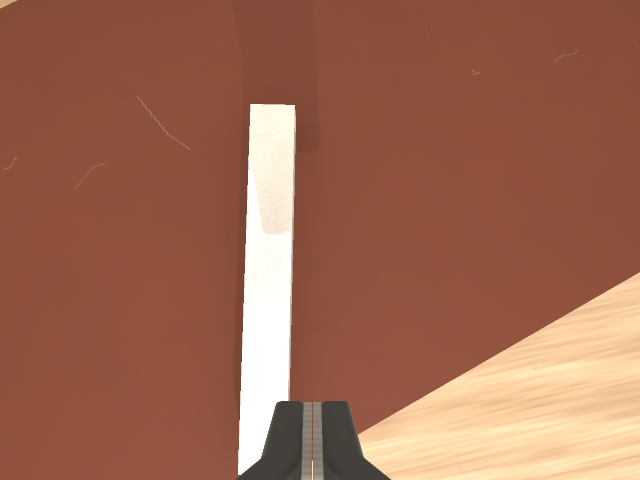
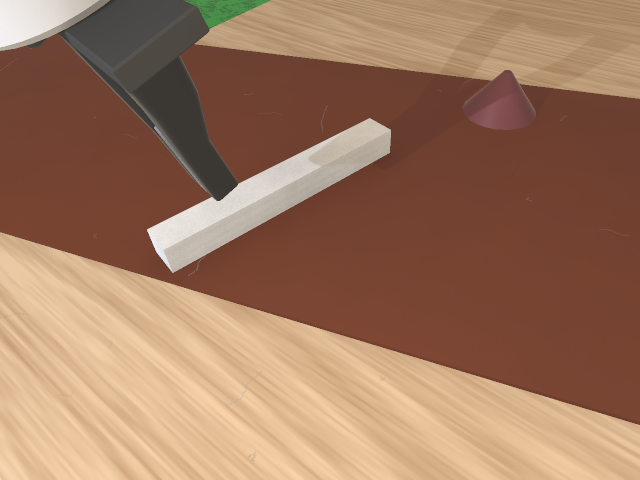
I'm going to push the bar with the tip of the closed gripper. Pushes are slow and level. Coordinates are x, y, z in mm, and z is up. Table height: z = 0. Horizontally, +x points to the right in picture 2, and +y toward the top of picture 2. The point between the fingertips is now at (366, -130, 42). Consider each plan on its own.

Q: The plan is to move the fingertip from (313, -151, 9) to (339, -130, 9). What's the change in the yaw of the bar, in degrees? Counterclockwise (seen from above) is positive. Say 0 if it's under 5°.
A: 0

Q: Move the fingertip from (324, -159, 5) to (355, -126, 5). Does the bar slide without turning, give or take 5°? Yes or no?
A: Yes

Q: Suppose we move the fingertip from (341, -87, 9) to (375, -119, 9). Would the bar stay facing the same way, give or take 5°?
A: No

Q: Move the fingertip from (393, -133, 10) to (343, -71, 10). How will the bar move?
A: It slides, and turns clockwise by about 50° (seen from above).

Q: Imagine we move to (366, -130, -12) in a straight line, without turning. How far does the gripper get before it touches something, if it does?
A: About 27 mm

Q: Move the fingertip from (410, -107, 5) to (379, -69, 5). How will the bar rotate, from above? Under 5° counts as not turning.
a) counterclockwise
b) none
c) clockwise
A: a

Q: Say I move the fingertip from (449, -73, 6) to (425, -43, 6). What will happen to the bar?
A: It slides, and turns counterclockwise by about 25° (seen from above).

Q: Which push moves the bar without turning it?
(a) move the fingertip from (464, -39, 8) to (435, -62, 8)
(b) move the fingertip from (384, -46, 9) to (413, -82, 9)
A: (a)
